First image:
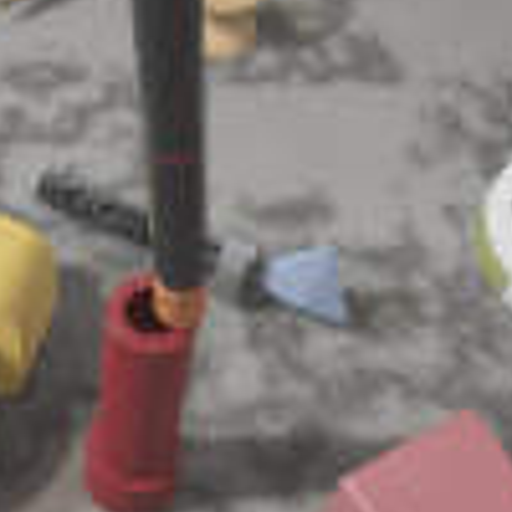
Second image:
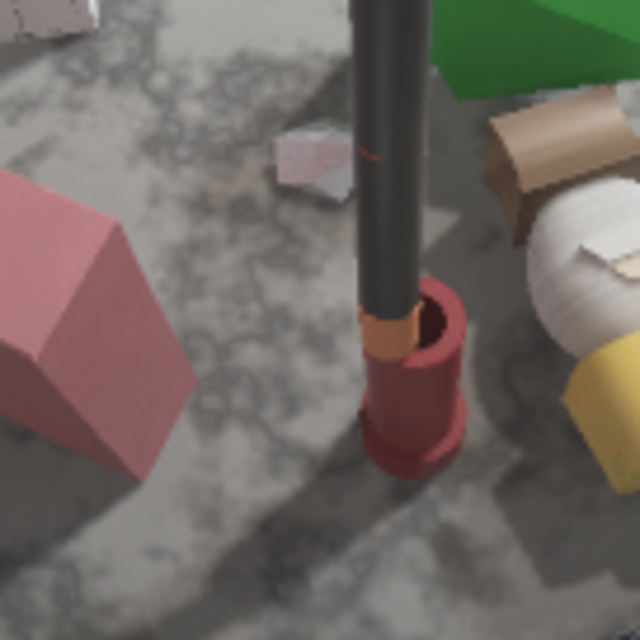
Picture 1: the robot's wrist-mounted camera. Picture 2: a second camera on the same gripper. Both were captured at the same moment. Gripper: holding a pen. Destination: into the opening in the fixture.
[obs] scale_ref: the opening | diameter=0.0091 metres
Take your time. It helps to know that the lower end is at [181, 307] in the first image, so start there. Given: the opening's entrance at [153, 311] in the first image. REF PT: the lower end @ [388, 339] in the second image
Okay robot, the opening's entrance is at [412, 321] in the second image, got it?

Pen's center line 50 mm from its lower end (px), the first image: [172, 103]
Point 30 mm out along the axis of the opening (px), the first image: [169, 183]
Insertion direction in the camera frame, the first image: [0.00, 0.49, 0.87]
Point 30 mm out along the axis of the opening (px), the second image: [412, 224]
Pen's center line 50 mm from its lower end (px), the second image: [390, 93]
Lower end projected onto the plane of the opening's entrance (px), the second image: [389, 341]
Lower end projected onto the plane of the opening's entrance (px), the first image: [181, 311]
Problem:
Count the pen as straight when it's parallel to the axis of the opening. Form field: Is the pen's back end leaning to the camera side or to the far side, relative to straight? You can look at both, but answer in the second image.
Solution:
The back end leans 9° to the far side.
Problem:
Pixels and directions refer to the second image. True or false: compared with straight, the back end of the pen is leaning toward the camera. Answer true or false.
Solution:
false
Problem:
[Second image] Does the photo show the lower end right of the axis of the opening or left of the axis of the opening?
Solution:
Left
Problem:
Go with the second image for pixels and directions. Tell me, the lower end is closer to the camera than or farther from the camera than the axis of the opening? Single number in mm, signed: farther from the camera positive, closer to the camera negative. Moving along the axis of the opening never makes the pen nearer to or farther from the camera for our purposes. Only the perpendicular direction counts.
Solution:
-3
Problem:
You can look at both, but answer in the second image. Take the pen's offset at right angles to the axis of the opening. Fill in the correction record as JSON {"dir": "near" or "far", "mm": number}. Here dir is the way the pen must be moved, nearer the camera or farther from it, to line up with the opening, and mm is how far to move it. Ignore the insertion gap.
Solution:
{"dir": "far", "mm": 3}
